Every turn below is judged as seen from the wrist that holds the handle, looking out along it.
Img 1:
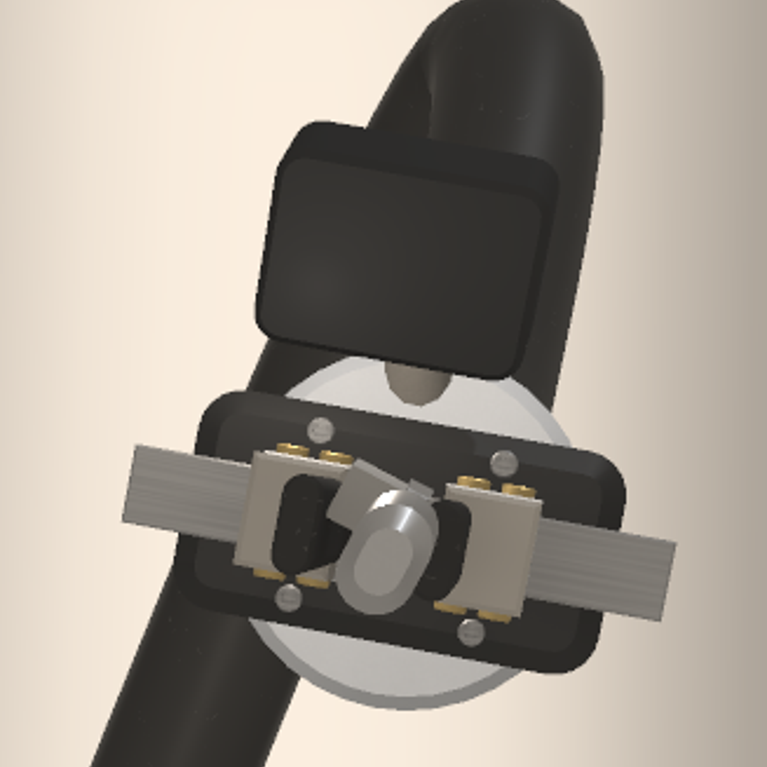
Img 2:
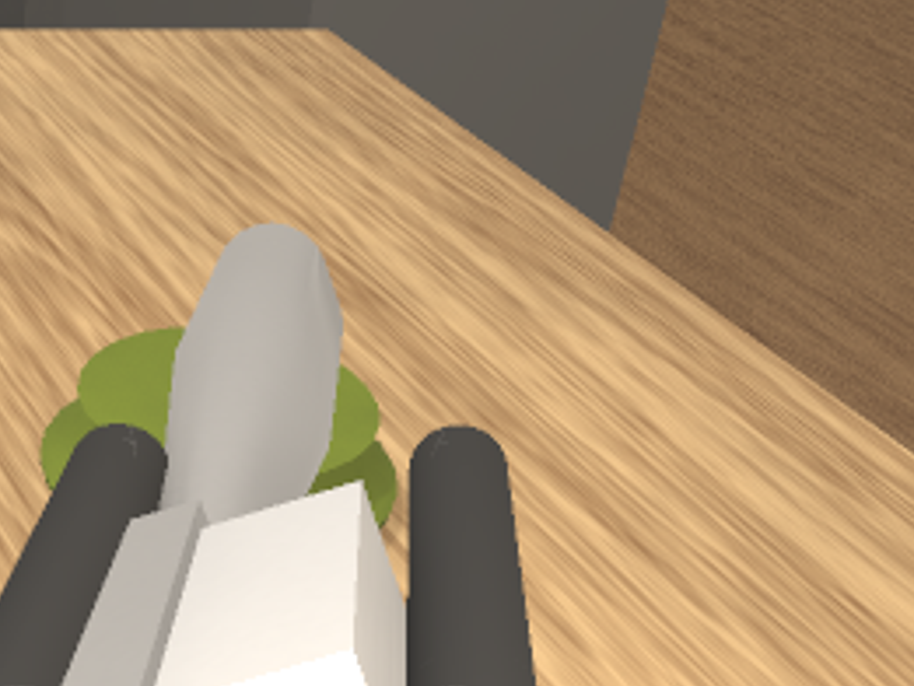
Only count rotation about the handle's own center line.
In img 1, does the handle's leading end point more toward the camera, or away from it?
Toward
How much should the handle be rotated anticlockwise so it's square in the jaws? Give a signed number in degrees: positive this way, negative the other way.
-18
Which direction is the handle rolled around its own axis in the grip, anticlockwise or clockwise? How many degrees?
18 degrees anticlockwise
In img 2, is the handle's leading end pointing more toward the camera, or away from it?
Away
